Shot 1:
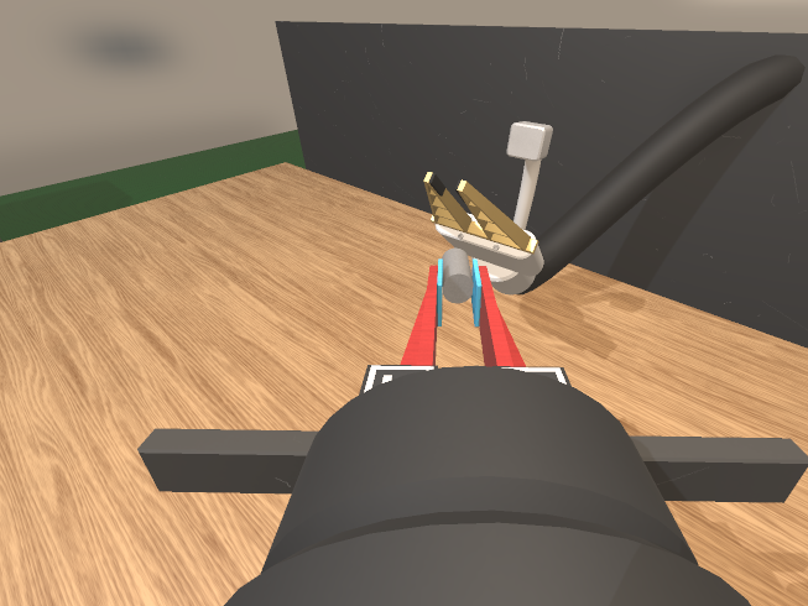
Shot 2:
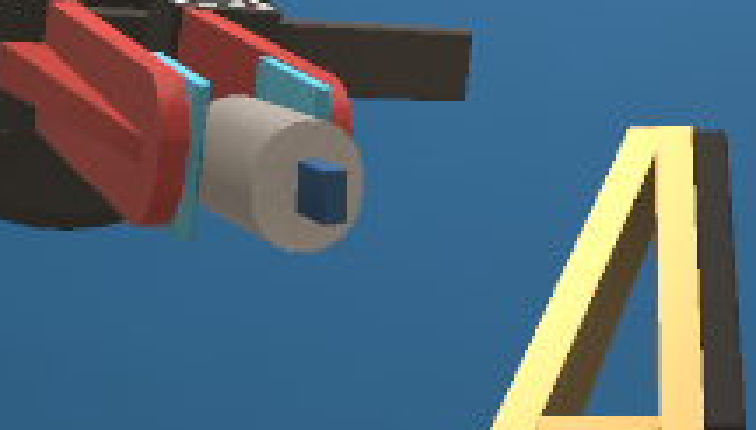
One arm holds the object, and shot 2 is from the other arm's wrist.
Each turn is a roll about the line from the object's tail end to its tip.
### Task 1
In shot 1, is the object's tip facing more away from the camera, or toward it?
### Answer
away
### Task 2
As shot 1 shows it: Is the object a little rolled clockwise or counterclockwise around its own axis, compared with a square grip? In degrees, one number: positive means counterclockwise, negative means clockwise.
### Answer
-5
